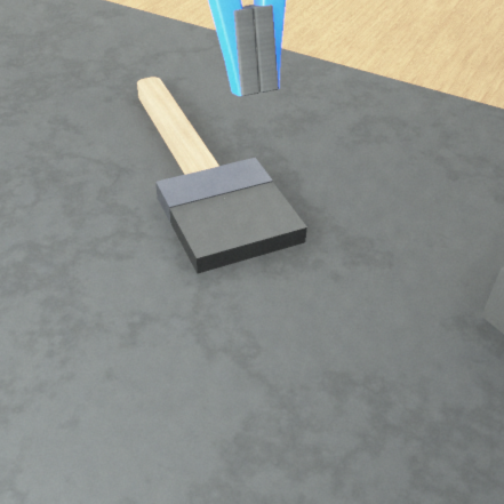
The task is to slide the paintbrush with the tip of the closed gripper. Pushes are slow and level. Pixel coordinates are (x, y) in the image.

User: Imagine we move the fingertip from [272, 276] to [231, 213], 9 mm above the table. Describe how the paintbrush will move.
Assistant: It slides along with almost no turn.
